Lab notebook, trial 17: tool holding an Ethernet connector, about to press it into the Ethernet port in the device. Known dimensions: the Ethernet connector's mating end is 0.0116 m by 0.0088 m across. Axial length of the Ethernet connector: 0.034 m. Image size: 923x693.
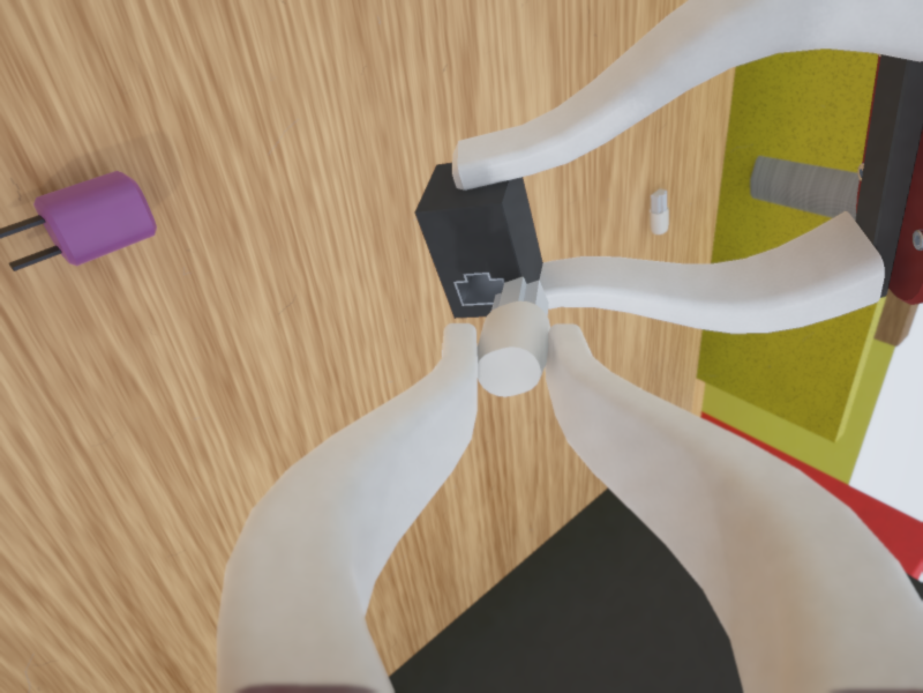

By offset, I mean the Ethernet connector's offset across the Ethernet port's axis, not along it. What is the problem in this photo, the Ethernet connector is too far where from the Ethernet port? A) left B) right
B

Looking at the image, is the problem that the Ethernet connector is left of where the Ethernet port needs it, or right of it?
It's right of it.

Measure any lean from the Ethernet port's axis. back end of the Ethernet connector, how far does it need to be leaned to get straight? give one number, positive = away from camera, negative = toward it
+17°

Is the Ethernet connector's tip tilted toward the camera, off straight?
No.

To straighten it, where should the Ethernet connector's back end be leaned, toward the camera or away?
It should be leaned away from the camera.

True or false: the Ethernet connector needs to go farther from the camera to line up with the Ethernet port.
True

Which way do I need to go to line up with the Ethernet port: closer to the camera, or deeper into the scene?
Deeper into the scene.

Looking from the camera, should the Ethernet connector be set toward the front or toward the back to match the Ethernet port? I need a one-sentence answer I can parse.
It should be set toward the back.

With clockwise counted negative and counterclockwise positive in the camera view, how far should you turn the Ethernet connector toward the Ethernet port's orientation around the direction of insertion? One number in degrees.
-12°

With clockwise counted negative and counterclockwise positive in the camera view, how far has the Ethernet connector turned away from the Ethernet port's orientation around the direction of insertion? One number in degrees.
+12°
